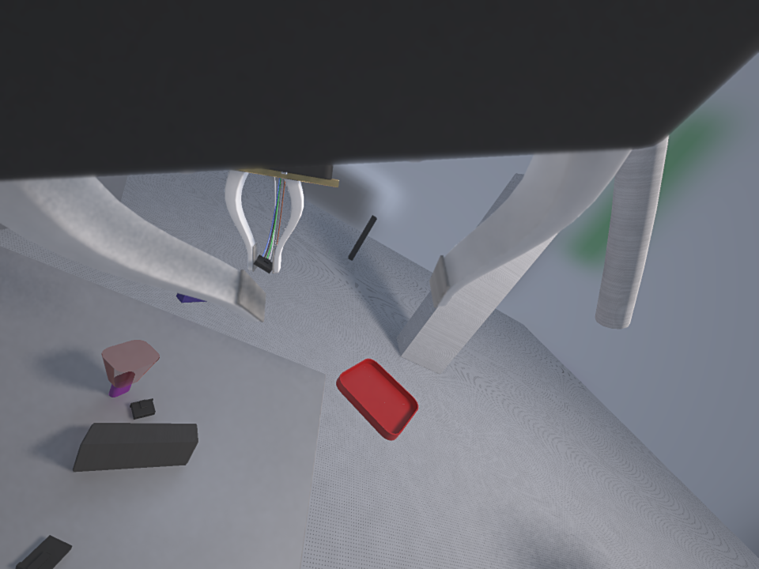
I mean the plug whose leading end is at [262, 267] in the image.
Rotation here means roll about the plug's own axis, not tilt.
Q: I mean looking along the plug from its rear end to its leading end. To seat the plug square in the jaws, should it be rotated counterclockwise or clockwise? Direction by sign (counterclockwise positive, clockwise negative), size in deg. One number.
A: -29

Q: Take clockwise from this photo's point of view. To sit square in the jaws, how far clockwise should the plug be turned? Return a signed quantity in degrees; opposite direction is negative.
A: -29
